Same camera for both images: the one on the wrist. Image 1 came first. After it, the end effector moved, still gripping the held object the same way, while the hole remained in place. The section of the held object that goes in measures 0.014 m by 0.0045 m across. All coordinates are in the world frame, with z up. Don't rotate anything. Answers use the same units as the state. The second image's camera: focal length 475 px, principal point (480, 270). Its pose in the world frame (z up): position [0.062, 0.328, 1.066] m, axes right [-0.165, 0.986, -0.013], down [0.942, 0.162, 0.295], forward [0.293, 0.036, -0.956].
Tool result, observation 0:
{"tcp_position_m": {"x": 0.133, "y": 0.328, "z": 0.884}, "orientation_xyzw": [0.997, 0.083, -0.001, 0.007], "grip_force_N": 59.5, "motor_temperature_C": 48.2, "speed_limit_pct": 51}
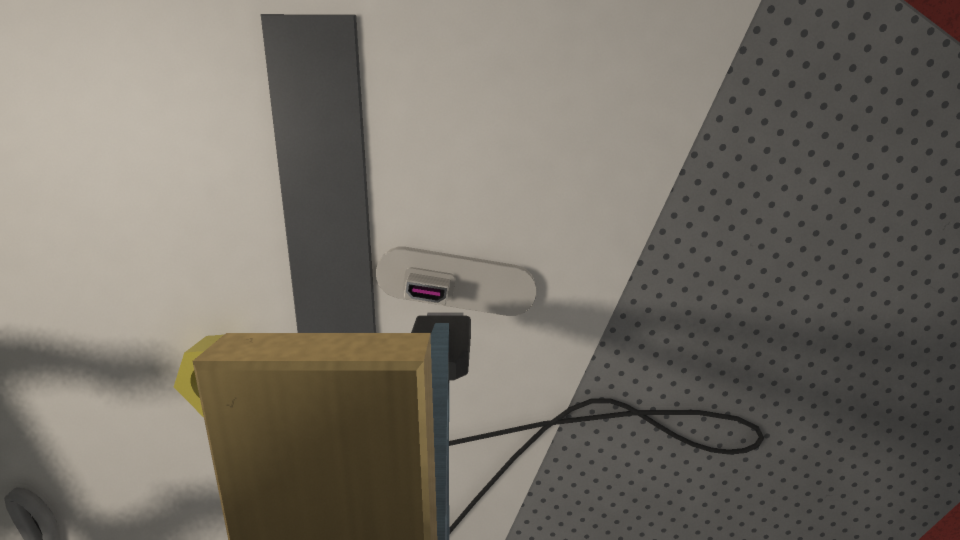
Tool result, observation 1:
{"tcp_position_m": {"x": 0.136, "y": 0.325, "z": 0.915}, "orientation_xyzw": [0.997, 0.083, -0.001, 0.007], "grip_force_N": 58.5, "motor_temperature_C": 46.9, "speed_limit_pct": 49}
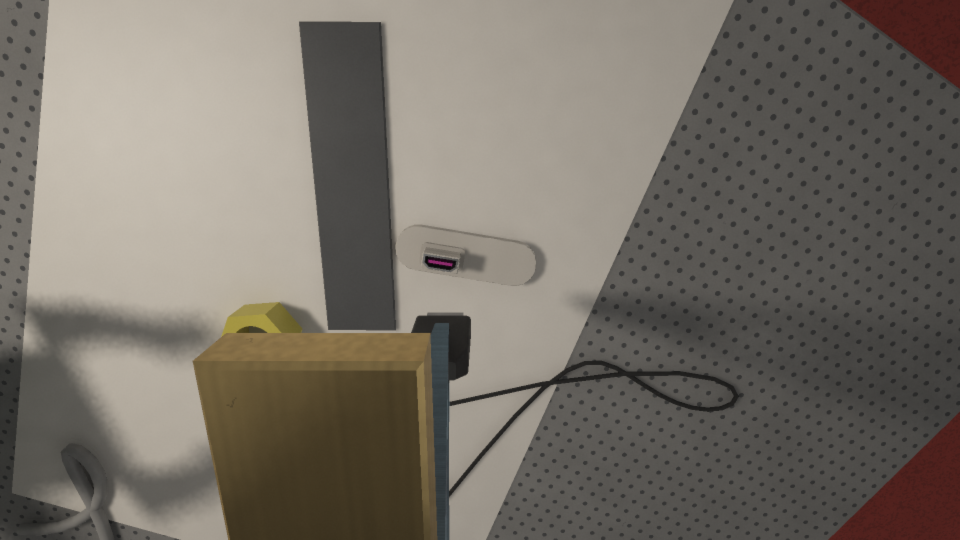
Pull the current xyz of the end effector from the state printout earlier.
{"x": 0.136, "y": 0.325, "z": 0.915}
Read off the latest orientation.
[0.997, 0.083, -0.001, 0.007]
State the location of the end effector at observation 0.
{"x": 0.133, "y": 0.328, "z": 0.884}
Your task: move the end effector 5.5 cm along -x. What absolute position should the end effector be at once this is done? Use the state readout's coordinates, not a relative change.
{"x": 0.081, "y": 0.325, "z": 0.915}
